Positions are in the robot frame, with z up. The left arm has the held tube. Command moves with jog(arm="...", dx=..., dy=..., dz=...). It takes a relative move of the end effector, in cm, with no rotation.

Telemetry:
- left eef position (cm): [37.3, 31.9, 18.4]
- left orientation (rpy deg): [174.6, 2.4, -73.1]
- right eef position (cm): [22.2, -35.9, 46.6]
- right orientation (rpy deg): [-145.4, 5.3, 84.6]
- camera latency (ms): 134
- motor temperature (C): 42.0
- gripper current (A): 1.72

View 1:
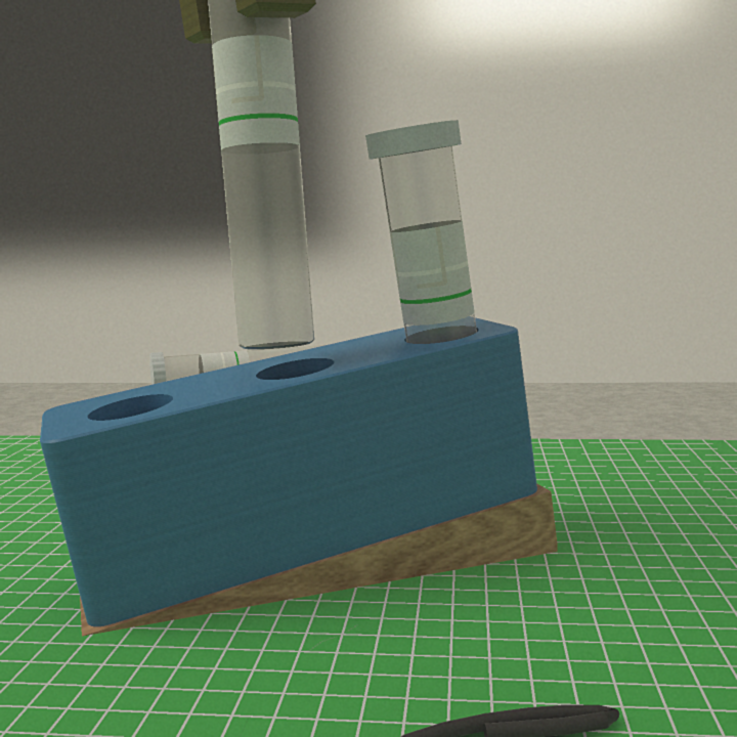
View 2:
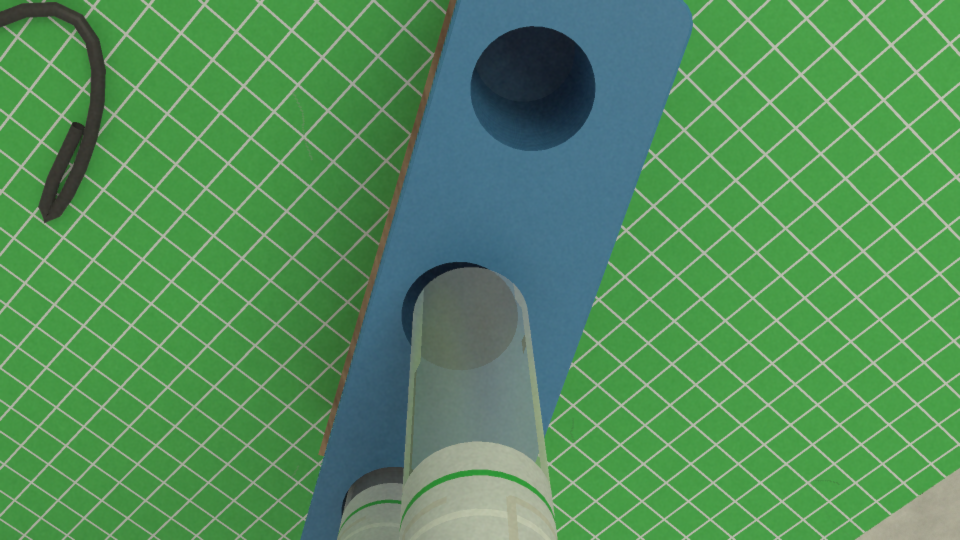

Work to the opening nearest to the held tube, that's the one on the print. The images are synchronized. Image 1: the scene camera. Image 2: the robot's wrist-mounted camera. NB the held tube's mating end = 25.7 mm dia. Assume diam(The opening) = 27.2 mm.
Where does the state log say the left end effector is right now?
[37.3, 31.9, 18.4]
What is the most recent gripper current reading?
1.72 A
